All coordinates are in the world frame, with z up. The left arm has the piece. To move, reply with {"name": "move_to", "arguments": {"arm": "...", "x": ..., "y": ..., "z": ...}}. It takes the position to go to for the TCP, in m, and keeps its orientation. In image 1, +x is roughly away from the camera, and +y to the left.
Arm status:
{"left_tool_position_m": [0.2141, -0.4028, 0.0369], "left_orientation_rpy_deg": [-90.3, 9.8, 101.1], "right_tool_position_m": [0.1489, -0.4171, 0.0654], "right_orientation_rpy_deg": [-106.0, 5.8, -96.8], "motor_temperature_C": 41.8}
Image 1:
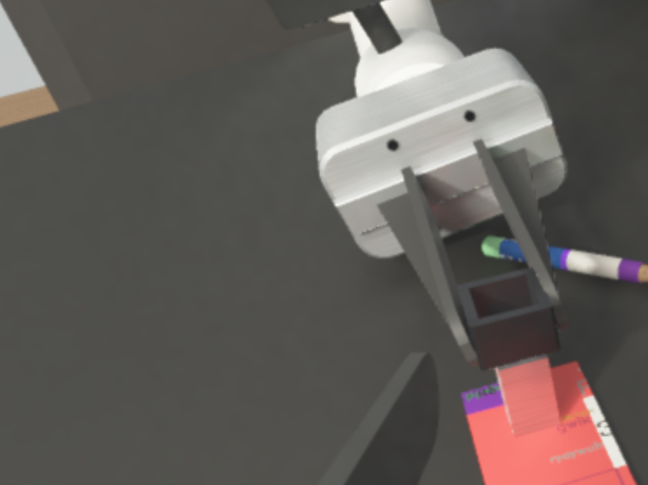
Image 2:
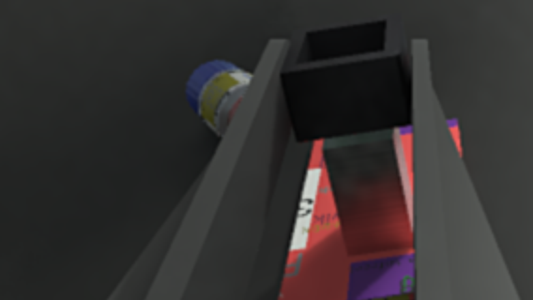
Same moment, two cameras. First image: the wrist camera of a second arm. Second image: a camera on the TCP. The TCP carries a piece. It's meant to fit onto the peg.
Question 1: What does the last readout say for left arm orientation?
[-90.3, 9.8, 101.1]

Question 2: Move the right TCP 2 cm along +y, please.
{"name": "move_to", "arguments": {"arm": "right", "x": 0.1489, "y": -0.3971, "z": 0.0654}}

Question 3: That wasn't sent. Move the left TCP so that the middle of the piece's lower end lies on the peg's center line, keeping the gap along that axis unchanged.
{"name": "move_to", "arguments": {"arm": "left", "x": 0.2142, "y": -0.4034, "z": 0.0369}}
